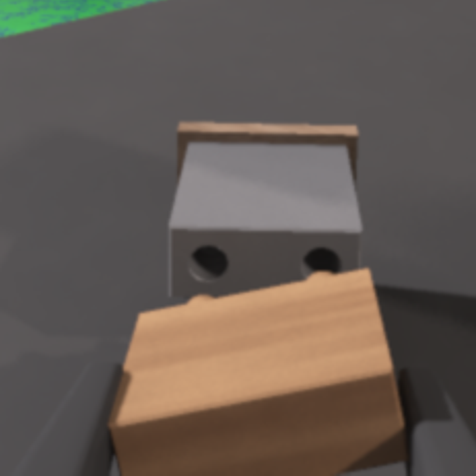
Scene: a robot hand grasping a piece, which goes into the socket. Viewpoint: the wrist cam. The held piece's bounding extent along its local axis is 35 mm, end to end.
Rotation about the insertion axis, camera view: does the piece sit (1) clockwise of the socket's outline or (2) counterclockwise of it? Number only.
2
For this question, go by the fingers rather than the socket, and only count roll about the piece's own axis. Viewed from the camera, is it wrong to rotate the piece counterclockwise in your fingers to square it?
Yes
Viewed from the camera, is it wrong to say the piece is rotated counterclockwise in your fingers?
No
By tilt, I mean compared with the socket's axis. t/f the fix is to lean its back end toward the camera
false
